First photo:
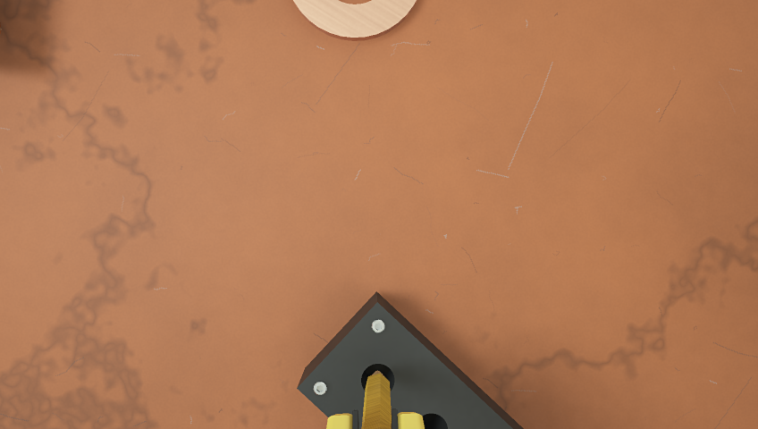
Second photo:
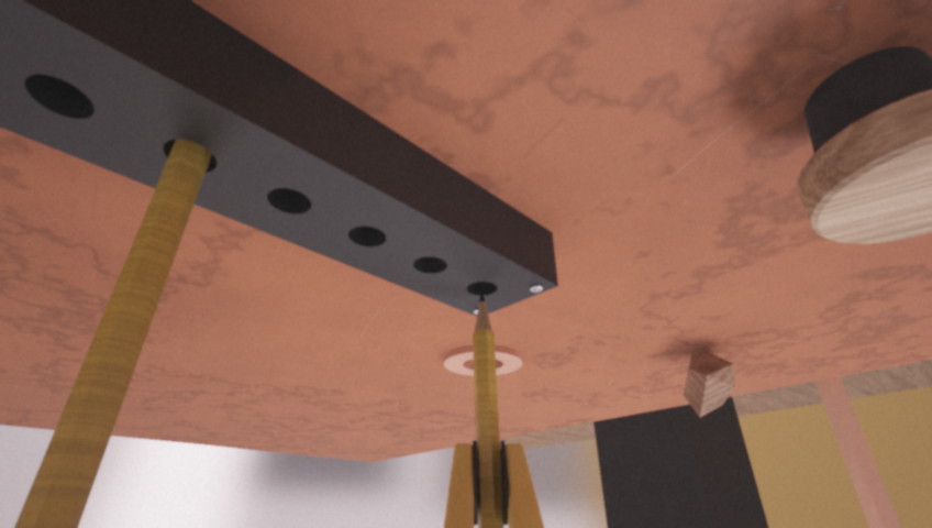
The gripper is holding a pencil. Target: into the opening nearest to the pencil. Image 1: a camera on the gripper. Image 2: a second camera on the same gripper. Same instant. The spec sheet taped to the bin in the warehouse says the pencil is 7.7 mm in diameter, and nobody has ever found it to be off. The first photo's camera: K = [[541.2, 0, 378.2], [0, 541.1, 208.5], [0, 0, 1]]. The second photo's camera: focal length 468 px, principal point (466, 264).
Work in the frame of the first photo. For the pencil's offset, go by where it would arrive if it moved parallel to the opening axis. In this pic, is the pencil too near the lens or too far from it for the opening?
Too near

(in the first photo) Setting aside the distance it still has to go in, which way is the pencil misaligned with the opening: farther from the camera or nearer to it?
Nearer
